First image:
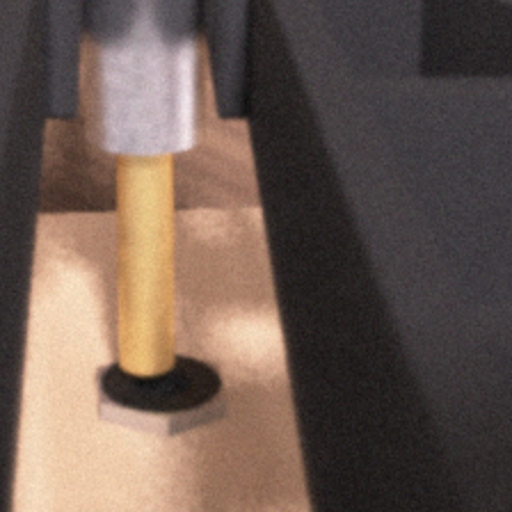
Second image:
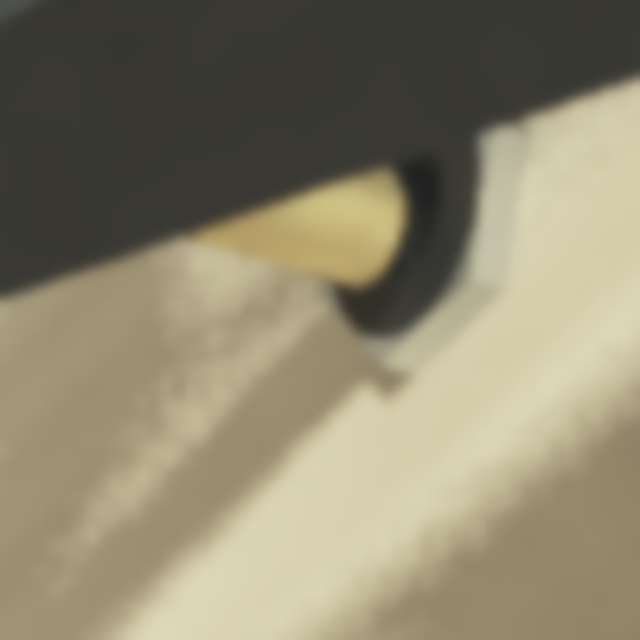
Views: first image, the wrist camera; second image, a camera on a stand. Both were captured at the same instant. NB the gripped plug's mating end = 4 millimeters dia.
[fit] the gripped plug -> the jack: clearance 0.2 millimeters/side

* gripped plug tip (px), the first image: x=146, y=369
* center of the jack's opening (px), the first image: x=160, y=382
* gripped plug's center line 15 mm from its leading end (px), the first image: x=145, y=174
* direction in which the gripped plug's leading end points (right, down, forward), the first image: [0.01, 0.97, 0.25]
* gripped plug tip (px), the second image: x=382, y=229
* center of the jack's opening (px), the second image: x=405, y=210
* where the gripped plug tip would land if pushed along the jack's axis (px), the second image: x=407, y=236
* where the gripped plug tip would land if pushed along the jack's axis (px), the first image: x=146, y=382

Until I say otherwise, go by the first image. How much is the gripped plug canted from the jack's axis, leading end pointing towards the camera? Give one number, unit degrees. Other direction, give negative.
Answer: +1

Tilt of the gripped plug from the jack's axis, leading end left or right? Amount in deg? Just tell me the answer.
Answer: 1° right

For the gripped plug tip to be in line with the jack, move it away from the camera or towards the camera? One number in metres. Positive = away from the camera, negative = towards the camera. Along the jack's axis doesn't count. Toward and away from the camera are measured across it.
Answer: 0.000

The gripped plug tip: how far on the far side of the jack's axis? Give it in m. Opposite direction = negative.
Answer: 0.000

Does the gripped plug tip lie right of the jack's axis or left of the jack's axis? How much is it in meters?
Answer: 0.001 m left

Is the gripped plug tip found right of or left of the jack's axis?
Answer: left

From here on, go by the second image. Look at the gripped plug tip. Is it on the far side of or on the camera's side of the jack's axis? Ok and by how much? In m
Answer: 0.001 m to the camera's side
